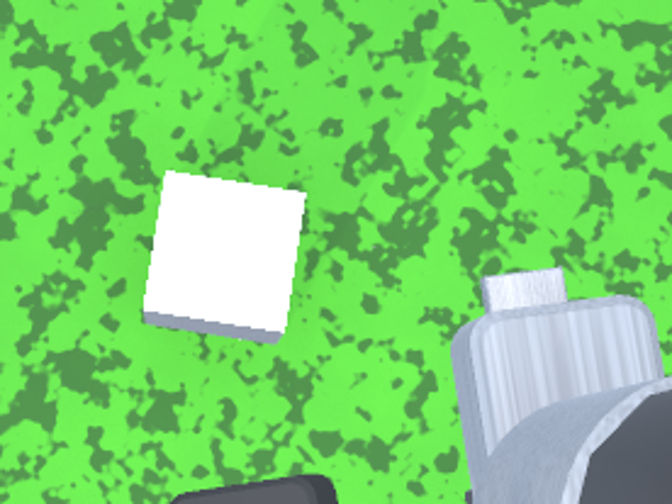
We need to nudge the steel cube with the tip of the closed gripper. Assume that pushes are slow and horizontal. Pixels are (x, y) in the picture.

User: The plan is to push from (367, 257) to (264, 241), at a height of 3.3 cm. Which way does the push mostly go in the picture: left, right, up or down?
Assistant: left

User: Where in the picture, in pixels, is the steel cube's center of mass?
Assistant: (222, 260)

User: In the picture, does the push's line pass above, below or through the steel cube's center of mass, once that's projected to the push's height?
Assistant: Above it

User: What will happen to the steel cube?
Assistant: It slides, and turns counterclockwise by about 15° (seen from above).
